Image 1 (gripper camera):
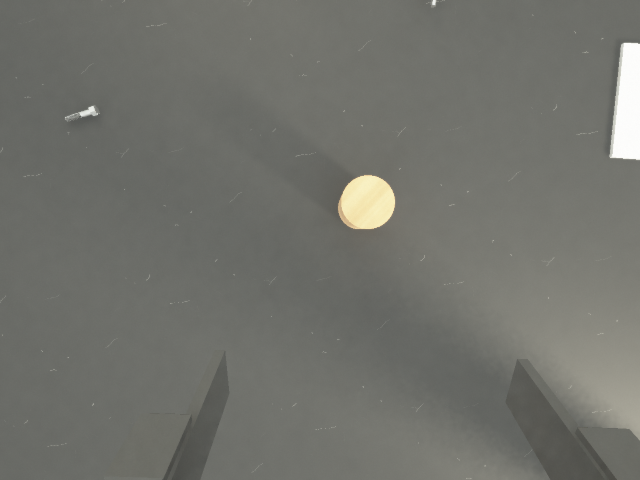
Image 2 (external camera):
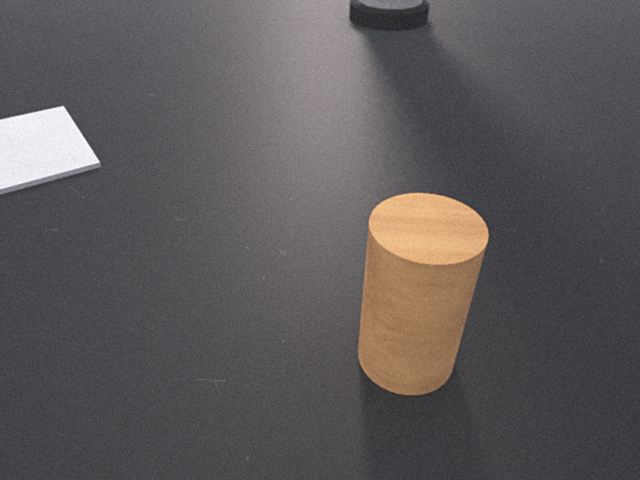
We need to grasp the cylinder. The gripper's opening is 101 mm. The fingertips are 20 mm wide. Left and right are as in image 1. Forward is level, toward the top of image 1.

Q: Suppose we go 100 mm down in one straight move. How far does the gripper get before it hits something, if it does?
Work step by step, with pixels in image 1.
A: Path of the gripper's tip: [368, 375] to [349, 311]
Height above the table: 201 mm to 101 mm
Nothing is in the way.
Answer: All the way
